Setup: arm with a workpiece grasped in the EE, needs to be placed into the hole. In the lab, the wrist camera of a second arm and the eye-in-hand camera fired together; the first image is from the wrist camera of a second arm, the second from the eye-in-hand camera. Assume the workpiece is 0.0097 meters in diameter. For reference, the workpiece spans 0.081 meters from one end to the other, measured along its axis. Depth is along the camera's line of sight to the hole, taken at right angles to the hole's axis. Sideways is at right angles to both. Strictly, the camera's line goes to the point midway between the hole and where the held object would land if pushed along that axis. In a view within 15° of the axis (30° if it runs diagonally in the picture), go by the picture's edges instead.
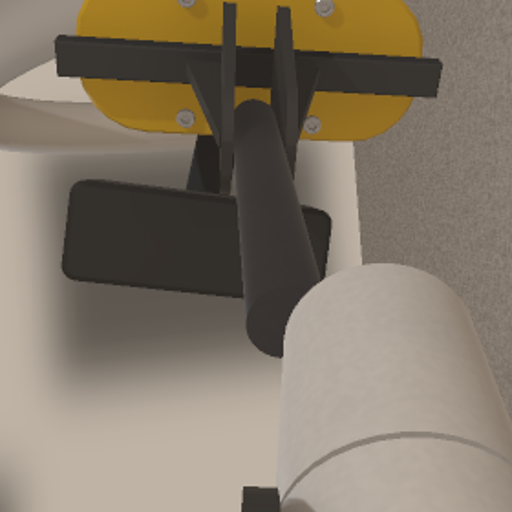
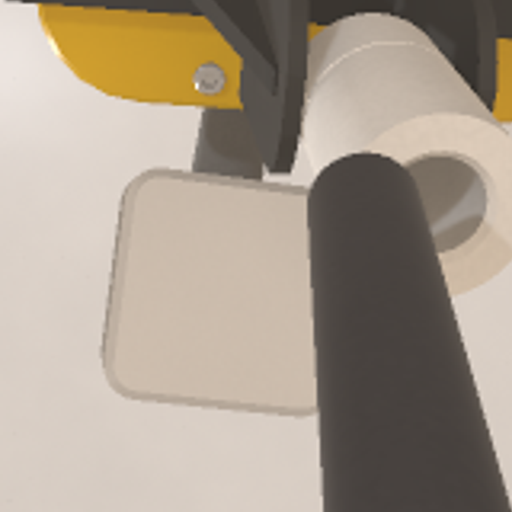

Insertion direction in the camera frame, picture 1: [-0.02, 0.42, -0.91]
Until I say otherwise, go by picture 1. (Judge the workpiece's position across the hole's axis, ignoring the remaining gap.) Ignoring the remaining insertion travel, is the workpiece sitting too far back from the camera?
Yes.
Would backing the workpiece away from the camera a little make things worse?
Yes
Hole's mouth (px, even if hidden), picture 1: (378, 346)
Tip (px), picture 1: (288, 323)
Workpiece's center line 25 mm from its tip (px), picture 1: (272, 229)
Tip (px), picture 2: (363, 206)
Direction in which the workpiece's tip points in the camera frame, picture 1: [0.10, 0.41, -0.91]
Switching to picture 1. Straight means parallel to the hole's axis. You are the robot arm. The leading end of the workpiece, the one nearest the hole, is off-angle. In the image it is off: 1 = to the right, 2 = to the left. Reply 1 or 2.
1
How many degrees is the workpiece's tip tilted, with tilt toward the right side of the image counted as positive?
7°
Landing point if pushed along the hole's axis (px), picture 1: (286, 369)
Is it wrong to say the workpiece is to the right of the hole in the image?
Yes
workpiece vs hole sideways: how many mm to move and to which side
9.4 mm, right
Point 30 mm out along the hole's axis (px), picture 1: (358, 220)
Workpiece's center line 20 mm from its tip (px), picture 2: (382, 315)
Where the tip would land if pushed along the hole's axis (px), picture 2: (347, 168)
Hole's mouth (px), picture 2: (436, 209)
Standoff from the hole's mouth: 0.0085 m
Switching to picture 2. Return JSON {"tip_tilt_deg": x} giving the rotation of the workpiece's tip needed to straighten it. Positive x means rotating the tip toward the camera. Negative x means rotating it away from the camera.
{"tip_tilt_deg": 5}
